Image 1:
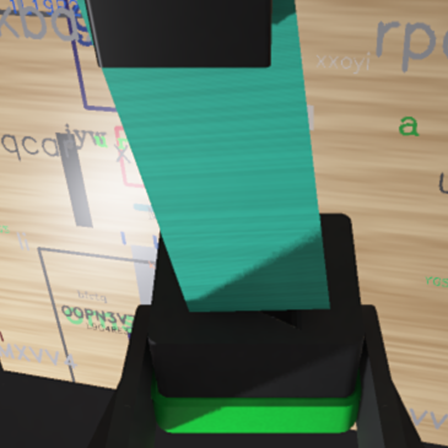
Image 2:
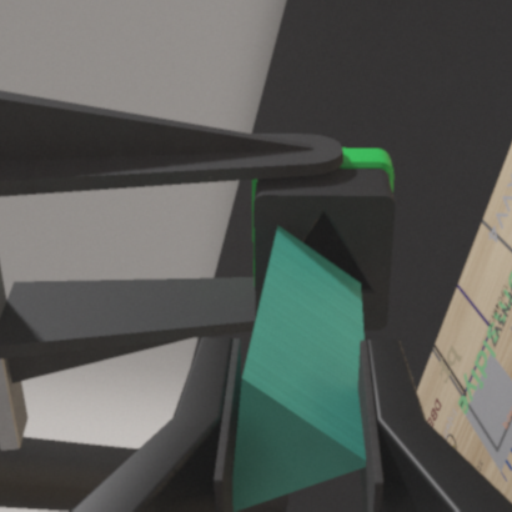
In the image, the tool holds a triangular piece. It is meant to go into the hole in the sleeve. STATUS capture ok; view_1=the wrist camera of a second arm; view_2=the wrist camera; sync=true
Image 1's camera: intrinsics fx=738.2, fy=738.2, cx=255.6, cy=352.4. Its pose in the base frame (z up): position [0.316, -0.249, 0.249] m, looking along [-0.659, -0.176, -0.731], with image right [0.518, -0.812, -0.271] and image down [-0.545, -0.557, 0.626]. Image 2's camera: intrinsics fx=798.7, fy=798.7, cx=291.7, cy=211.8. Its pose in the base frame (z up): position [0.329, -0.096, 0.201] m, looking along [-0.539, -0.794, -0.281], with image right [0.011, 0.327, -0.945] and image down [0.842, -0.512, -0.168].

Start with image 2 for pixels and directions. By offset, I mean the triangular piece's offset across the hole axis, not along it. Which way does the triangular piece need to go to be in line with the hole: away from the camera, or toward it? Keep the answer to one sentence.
It needs to go toward the camera.
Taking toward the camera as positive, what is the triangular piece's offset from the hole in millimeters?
-1 mm
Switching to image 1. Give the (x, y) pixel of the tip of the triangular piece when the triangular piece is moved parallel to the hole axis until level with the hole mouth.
x=261, y=293
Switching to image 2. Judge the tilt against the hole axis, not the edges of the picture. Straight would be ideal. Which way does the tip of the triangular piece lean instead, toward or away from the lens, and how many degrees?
Away from the lens, 9°
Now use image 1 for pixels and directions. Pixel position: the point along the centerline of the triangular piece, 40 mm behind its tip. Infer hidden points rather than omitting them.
x=222, y=98
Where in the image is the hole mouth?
x=256, y=273
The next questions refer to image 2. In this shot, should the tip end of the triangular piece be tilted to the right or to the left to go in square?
It should be tilted to the left.
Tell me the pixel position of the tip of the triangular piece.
x=302, y=276
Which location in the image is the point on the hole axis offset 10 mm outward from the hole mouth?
x=323, y=285
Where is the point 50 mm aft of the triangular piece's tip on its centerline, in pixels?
x=290, y=372
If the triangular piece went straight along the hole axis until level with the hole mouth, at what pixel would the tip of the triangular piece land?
x=302, y=268
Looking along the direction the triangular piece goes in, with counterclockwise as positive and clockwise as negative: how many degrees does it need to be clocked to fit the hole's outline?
-25°
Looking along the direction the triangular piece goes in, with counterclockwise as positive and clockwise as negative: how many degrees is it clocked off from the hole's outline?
25°
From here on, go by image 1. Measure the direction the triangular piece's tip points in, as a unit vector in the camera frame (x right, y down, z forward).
[0.15, 0.57, 0.81]
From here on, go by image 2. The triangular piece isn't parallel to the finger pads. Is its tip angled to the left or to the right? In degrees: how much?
Right, 3°
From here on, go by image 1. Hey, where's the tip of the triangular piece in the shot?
x=262, y=278
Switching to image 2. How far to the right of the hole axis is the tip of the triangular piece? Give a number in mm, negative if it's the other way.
-5
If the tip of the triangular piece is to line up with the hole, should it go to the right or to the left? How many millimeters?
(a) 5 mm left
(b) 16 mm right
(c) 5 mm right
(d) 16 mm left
c
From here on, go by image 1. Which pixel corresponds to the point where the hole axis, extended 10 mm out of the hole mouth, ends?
x=256, y=235
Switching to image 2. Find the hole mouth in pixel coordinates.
x=322, y=265
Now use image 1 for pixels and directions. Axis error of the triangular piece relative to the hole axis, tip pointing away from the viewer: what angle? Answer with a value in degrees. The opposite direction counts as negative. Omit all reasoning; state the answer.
+3
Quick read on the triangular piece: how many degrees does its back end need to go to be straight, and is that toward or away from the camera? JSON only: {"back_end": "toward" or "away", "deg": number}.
{"back_end": "away", "deg": 3}
